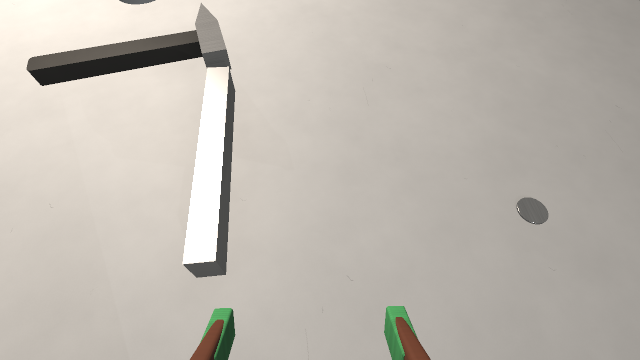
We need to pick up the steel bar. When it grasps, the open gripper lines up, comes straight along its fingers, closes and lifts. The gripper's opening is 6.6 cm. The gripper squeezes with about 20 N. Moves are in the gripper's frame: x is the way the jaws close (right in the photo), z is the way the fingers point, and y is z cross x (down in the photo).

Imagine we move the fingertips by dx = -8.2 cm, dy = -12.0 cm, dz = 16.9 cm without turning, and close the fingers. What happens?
The fingers miss it, and close on air.

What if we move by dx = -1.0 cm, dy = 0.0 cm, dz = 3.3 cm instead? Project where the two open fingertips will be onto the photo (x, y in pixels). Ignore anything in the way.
(228, 278) and (352, 276)

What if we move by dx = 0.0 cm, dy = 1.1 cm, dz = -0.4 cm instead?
(234, 350) and (385, 347)
